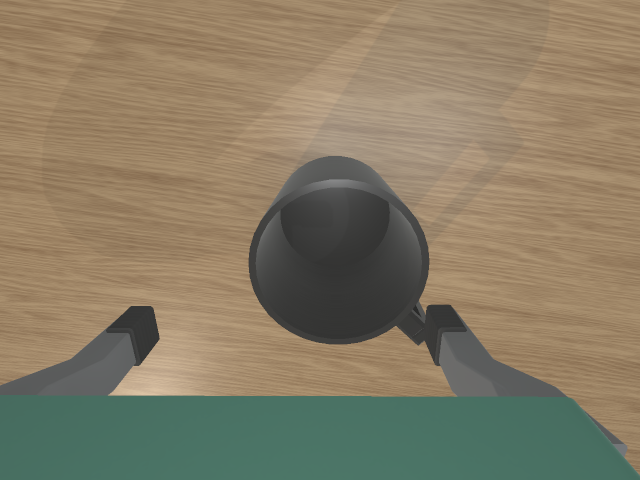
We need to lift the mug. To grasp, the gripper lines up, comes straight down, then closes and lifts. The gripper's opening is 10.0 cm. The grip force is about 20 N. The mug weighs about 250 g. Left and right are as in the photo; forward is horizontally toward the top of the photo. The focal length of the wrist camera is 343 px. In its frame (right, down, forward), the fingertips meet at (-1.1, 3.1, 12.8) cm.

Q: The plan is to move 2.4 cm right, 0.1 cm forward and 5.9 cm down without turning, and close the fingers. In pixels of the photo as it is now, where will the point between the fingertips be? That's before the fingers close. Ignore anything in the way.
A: (346, 258)

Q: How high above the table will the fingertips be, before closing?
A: 7.2 cm

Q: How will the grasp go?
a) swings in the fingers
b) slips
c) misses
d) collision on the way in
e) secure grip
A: e
